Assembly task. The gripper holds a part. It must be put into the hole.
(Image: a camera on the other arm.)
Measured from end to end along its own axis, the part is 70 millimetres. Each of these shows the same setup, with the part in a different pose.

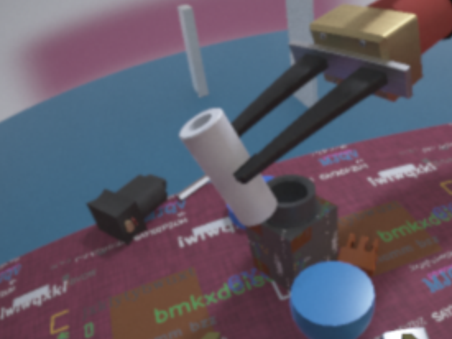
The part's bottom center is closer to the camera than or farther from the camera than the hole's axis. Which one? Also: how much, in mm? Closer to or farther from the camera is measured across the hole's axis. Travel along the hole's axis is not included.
Closer, 25.7 mm
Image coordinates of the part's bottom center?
(257, 210)

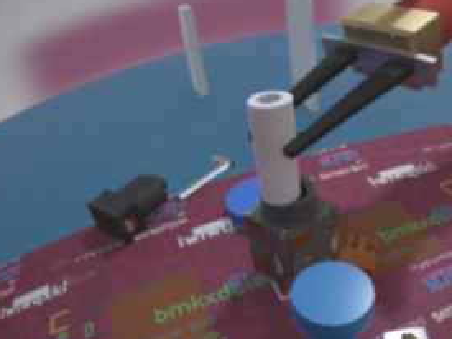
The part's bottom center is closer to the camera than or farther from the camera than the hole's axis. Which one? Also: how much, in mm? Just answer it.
Closer, 3.5 mm
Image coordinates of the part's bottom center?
(280, 193)

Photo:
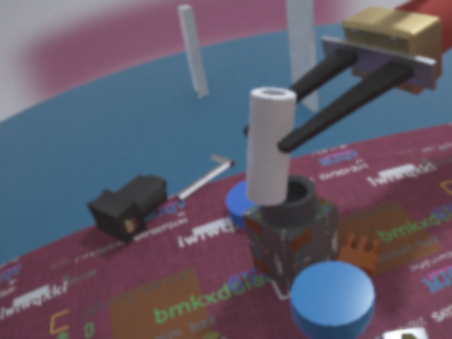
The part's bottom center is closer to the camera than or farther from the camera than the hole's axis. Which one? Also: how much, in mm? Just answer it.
Closer, 9.5 mm
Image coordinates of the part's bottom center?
(266, 195)

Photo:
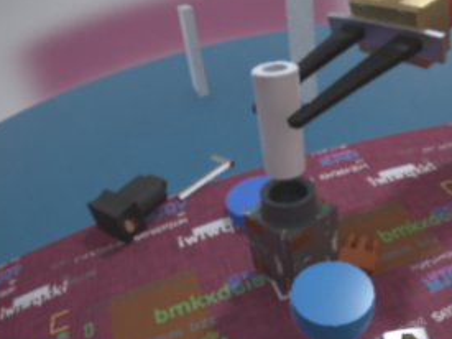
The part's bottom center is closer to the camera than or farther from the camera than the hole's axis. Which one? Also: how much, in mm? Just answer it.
0.0 mm
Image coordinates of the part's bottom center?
(285, 168)

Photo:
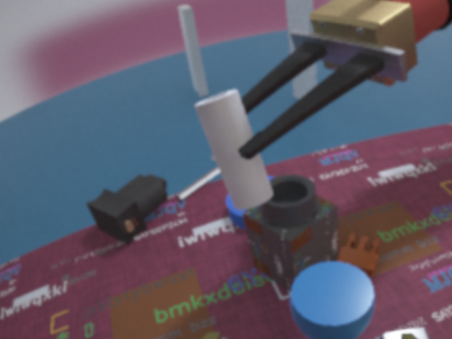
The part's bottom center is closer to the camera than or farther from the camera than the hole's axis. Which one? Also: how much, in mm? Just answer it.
Closer, 17.6 mm
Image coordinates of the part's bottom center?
(253, 199)

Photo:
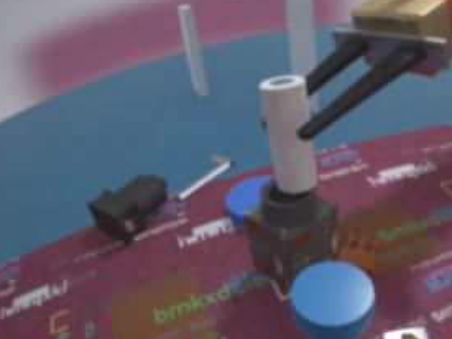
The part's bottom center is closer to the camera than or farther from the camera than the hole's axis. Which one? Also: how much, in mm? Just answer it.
Closer, 5.9 mm
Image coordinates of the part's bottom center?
(297, 182)

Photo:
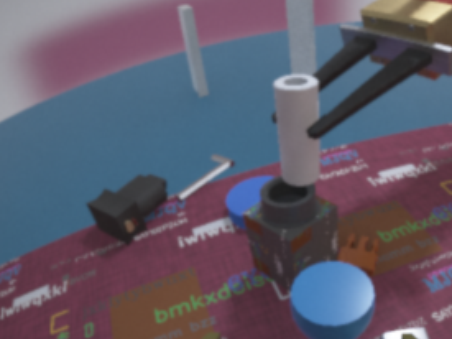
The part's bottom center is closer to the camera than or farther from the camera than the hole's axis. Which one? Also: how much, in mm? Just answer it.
Farther, 9.2 mm
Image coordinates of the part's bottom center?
(301, 174)

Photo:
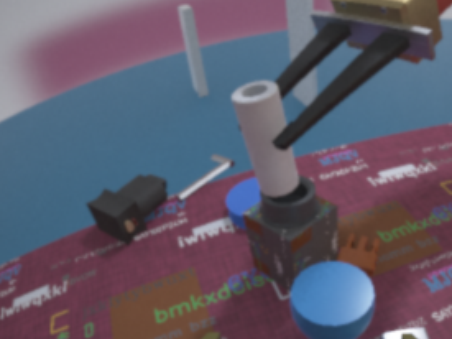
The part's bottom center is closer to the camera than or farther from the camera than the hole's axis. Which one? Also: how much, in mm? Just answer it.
Closer, 4.6 mm
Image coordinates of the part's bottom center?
(279, 183)
